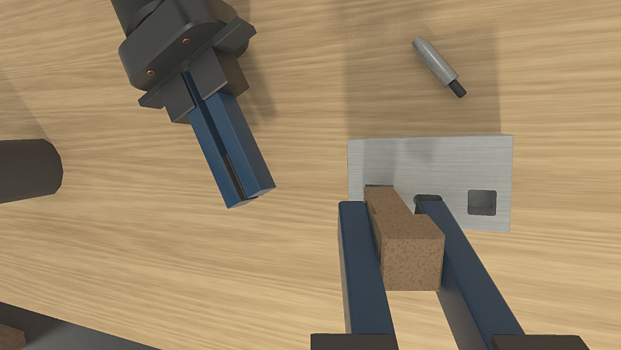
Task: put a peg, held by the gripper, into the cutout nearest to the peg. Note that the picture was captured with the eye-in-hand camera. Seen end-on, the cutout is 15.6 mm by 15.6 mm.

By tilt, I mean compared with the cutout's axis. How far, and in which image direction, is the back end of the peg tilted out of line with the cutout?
21° to the right
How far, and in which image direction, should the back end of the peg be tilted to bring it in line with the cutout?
21° to the left
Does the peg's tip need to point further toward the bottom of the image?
Yes
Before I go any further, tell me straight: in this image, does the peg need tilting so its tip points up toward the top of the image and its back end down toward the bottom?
No
